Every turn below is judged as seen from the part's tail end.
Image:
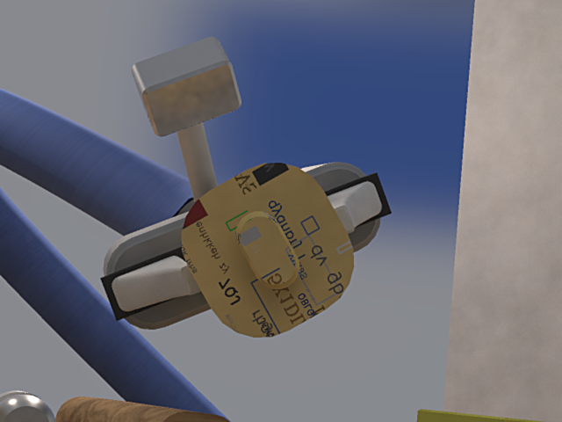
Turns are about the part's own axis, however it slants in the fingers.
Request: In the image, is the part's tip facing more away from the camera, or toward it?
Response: Toward

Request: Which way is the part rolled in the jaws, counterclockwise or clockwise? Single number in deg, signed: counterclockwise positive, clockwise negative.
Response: -8

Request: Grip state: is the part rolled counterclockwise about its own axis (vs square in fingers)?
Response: No
